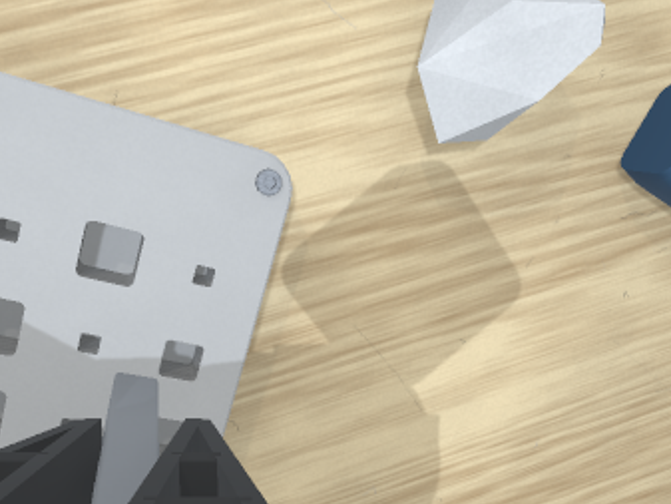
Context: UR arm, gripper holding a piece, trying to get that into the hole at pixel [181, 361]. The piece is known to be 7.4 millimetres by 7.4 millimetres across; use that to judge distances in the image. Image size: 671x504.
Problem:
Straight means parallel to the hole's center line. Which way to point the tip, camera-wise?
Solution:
Toward the camera.

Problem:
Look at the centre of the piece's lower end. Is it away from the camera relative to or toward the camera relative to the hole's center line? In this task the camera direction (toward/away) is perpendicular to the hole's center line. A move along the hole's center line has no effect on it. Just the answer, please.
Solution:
toward

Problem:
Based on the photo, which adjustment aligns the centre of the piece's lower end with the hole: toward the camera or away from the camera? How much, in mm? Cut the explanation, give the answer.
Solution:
away, 1.3 mm

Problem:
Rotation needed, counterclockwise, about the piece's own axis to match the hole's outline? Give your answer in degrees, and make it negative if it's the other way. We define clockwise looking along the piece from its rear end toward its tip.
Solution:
-2

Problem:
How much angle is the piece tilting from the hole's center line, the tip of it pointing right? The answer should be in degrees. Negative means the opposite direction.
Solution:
2

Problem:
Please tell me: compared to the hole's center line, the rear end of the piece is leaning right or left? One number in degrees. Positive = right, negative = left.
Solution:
-2

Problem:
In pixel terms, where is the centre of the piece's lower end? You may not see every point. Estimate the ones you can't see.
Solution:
(133, 395)

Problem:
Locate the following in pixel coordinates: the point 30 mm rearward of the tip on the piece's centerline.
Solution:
(126, 476)

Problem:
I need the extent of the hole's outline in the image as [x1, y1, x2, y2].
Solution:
[157, 340, 204, 382]

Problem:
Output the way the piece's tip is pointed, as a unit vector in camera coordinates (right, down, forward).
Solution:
[-0.19, -0.24, 0.95]

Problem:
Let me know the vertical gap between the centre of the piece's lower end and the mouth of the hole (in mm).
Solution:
17.0 mm

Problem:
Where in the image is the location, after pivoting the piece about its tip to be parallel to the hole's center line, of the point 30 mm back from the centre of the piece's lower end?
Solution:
(133, 485)

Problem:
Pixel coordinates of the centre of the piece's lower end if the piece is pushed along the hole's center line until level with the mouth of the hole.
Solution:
(132, 361)
